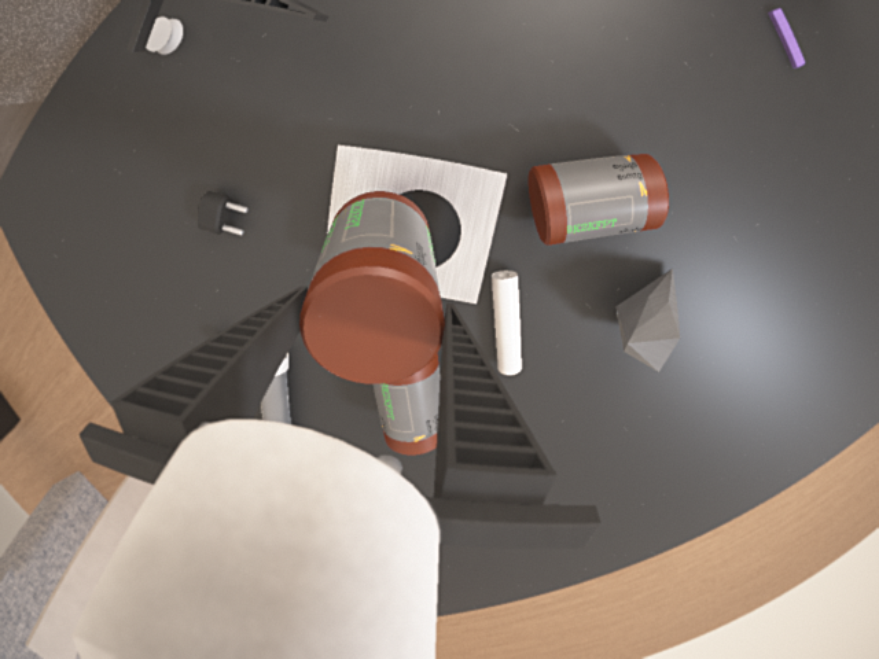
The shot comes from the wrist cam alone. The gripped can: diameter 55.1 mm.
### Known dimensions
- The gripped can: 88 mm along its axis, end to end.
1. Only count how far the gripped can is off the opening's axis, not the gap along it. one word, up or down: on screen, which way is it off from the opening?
up
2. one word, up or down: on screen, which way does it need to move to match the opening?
down
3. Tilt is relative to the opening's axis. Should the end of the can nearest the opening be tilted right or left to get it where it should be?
right
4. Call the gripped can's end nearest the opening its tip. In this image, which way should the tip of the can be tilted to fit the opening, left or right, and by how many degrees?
Right, 6 degrees
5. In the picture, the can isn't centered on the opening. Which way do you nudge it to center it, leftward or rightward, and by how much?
Rightward, 18.3 mm
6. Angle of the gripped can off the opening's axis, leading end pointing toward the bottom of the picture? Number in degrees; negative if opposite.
-10
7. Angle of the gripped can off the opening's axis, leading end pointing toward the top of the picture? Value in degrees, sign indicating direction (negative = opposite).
+10
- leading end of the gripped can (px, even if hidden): [379, 237]
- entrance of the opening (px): [419, 231]
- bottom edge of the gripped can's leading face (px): [382, 276]
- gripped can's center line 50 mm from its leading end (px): [375, 282]
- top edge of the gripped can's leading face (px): [377, 193]
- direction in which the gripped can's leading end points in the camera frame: [-0.09, -0.60, 0.79]
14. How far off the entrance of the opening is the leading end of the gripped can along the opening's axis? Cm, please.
Hard to tell when looking along the axis: about 4.50 to 7.30 cm. A look from the side would settle it.
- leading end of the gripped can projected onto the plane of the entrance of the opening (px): [391, 219]
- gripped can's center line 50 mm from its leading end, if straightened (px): [361, 265]
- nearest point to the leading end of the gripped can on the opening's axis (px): [413, 251]
